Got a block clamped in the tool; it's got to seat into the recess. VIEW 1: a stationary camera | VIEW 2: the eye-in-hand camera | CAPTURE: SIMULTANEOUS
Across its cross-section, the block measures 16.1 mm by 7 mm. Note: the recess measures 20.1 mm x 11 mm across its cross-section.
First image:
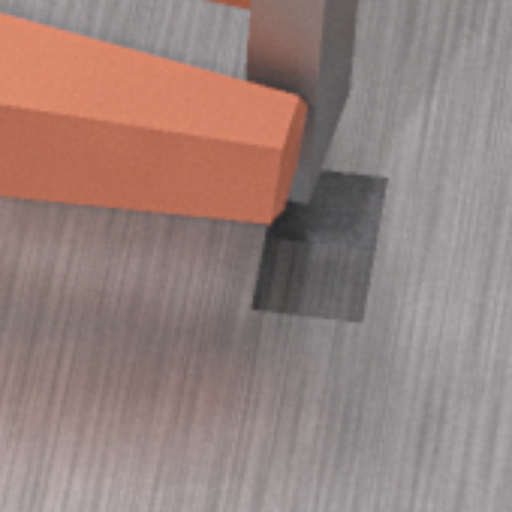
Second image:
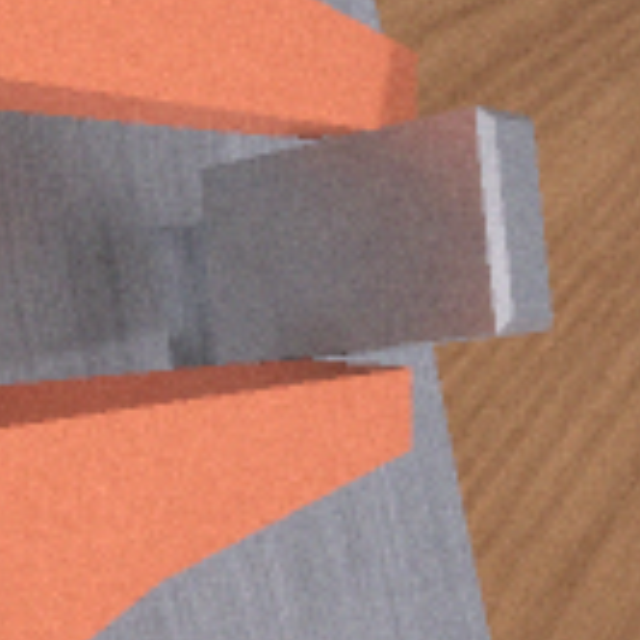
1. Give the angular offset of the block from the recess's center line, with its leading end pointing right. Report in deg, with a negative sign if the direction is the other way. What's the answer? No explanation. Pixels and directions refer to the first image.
0
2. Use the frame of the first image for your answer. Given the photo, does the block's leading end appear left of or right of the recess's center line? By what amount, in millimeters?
3.4 mm left
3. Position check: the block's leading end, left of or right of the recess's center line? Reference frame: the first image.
Left
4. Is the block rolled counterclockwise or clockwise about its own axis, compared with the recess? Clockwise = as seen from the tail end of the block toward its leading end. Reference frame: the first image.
Clockwise
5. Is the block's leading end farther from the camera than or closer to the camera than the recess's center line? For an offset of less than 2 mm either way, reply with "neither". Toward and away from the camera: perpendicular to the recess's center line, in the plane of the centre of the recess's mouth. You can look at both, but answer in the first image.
Farther
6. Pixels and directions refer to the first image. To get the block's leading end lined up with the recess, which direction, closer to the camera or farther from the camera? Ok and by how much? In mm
5.7 mm closer
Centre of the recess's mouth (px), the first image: (320, 243)
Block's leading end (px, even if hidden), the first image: (293, 147)
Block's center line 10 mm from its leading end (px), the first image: (299, 72)
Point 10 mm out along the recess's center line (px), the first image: (326, 170)
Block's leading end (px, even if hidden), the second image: (229, 269)
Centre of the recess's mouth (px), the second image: (211, 335)
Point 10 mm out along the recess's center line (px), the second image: (293, 323)
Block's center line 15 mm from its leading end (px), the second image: (365, 245)
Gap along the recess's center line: 7.3 mm
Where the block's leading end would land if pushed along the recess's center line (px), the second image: (171, 279)
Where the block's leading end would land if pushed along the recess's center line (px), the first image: (289, 199)
